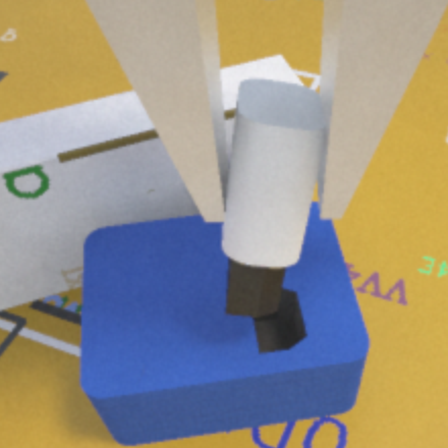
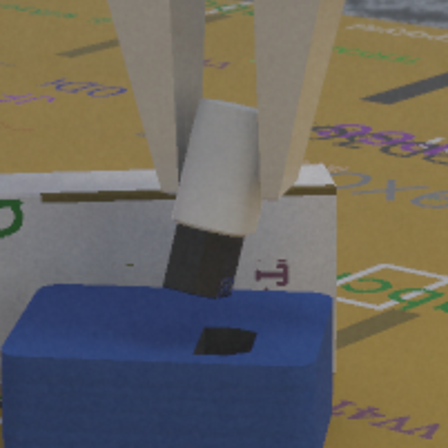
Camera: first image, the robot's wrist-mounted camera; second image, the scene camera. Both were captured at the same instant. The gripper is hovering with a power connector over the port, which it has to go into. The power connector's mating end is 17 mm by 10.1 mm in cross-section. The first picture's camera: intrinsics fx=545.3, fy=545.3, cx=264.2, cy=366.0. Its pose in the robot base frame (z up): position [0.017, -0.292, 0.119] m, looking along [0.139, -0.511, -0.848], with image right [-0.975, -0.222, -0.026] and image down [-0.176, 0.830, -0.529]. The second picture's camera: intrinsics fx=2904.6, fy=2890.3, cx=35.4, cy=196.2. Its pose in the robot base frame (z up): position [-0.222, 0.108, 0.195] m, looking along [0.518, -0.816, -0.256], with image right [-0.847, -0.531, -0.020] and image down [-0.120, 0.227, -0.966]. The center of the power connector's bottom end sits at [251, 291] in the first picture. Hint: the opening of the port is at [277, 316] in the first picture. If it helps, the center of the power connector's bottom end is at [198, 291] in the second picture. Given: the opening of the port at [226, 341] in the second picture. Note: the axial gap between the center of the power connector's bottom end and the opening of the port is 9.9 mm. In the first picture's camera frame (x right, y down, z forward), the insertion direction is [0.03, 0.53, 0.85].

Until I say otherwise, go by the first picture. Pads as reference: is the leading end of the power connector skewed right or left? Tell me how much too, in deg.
Left, 10 degrees
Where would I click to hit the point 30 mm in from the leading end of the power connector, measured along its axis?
[275, 143]
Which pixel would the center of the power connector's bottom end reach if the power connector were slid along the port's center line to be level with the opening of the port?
[253, 320]
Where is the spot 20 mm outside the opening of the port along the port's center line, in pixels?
[277, 252]
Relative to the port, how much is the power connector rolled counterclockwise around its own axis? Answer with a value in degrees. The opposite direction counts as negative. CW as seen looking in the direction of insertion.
-9
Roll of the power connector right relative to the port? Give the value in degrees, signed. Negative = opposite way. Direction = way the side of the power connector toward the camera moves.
-9
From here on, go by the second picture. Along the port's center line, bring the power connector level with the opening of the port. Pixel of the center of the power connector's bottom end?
[198, 340]
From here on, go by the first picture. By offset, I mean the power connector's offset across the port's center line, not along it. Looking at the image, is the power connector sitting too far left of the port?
Yes
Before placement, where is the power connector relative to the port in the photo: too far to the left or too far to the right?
It's too far to the left.
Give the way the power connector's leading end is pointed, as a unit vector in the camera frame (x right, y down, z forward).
[-0.15, 0.71, 0.69]
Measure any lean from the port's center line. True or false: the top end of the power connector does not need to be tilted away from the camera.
True
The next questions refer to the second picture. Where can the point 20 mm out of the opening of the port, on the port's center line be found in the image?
[225, 241]
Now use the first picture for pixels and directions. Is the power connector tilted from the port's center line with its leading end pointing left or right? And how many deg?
Left, 10 degrees
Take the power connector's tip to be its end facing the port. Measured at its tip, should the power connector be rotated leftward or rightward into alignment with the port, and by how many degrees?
Rightward, 10°
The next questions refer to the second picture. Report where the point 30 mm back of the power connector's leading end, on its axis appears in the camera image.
[233, 140]
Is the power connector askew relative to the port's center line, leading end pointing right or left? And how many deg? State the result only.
Left, 13 degrees
